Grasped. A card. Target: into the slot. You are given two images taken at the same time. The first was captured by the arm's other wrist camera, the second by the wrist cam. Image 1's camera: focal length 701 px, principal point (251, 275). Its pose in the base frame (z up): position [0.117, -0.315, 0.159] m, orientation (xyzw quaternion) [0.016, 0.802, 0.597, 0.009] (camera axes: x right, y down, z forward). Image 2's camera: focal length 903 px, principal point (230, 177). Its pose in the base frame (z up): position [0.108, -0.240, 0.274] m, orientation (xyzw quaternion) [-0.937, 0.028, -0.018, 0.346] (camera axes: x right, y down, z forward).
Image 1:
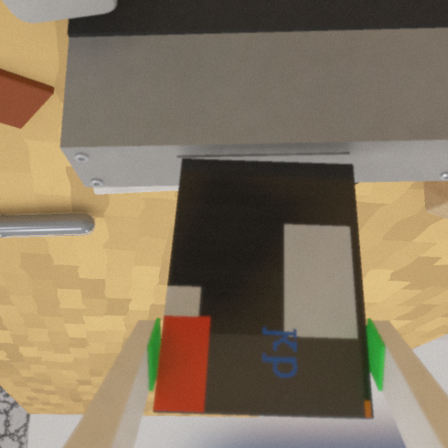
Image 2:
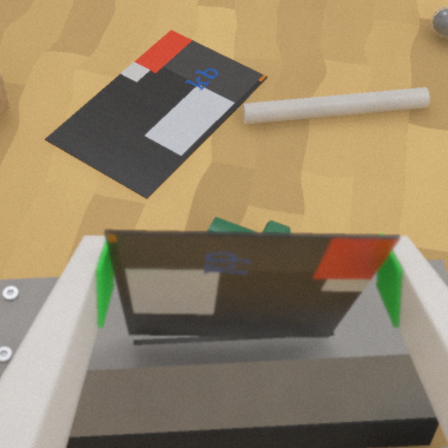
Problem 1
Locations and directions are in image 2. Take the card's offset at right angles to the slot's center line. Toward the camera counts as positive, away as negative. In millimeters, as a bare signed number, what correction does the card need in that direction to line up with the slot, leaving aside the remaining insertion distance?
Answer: -0.9

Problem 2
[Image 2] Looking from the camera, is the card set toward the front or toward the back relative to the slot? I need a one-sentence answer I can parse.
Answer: It is set toward the front.

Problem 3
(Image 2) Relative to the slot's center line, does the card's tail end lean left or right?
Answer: Right

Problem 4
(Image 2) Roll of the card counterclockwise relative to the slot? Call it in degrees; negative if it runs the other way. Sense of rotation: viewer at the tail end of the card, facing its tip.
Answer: -3

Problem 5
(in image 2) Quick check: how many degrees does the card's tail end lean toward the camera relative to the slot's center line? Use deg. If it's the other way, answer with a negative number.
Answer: 18

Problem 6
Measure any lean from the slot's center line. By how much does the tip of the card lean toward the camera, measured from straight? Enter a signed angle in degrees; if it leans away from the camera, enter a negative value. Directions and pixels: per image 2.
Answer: -18°
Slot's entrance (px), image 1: (262, 154)
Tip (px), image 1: (267, 161)
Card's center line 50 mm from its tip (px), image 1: (265, 293)
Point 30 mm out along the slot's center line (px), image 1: (263, 244)
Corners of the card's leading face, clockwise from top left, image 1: (186, 157), (348, 163), (348, 165), (186, 159)
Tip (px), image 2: (229, 335)
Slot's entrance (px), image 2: (234, 337)
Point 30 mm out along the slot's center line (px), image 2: (236, 275)
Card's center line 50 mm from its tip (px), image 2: (241, 286)
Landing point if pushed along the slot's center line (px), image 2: (229, 340)
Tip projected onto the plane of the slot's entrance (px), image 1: (267, 153)

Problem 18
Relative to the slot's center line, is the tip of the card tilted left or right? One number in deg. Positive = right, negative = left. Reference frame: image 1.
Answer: 1

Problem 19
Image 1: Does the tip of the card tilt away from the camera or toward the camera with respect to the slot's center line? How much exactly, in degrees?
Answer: Away, 19 degrees

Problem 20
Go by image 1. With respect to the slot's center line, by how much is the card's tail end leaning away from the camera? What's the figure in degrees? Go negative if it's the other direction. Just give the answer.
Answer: -19
